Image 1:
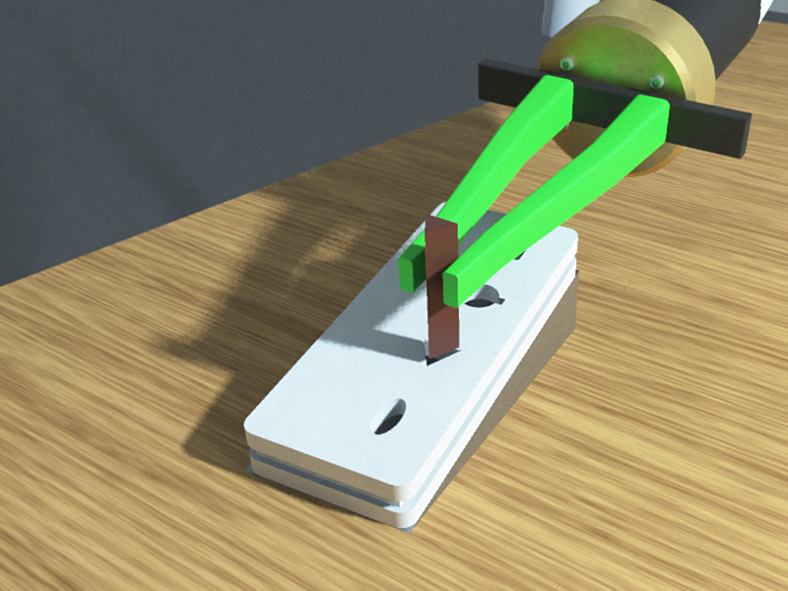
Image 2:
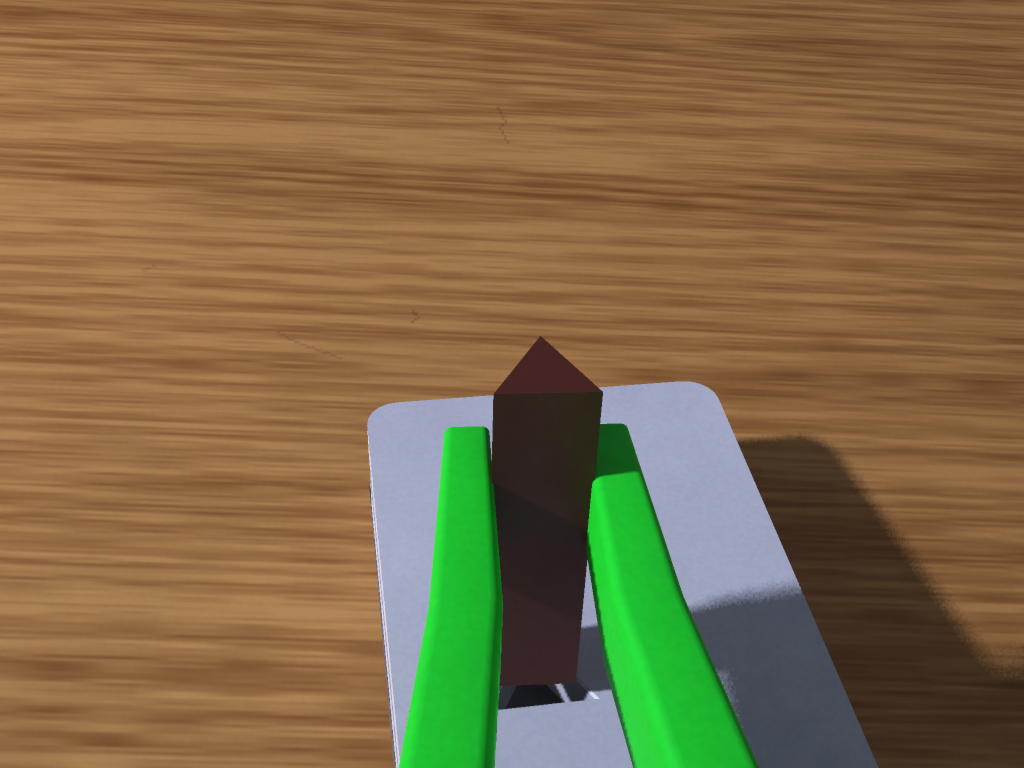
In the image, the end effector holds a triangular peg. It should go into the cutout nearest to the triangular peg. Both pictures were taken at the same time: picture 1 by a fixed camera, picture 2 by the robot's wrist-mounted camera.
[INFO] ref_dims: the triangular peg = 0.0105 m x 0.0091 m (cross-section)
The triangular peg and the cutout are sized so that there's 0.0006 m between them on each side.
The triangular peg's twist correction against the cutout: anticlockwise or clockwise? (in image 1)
The twist correction is anticlockwise.
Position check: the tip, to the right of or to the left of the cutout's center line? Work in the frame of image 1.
Right
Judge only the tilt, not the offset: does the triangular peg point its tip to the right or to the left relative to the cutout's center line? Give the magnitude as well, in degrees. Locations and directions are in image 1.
0 degrees
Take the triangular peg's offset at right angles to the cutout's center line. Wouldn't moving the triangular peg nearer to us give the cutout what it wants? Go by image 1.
No
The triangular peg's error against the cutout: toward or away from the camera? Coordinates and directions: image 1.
Toward
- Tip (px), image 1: x=439, y=347
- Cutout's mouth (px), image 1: x=437, y=351
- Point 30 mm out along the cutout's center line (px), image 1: x=434, y=270
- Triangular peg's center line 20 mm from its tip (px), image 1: x=437, y=294
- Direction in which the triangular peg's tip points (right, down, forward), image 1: [0.05, 0.80, 0.60]
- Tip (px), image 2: x=529, y=664
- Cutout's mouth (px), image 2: x=538, y=678
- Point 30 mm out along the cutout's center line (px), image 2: x=550, y=497
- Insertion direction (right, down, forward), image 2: [-0.04, 0.78, 0.63]
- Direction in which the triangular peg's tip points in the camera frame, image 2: [-0.03, 0.78, 0.63]
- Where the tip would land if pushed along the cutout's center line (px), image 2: x=528, y=676
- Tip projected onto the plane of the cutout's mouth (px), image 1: x=439, y=353
